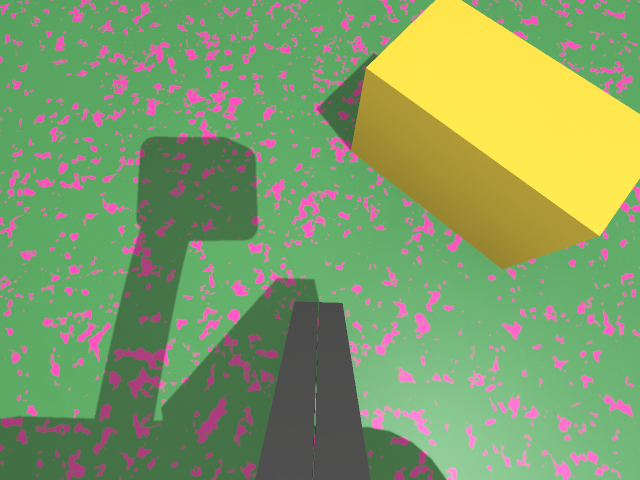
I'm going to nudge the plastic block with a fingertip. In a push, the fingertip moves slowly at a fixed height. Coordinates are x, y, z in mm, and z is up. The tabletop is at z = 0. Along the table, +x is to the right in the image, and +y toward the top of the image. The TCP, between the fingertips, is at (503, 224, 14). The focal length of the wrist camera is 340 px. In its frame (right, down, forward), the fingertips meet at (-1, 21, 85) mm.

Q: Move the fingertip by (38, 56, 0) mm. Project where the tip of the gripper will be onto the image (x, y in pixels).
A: (446, 126)

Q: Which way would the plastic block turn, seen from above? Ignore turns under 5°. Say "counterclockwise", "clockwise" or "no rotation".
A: clockwise

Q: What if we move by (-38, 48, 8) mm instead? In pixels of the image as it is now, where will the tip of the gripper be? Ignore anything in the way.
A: (171, 134)

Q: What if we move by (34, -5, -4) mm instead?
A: (451, 342)
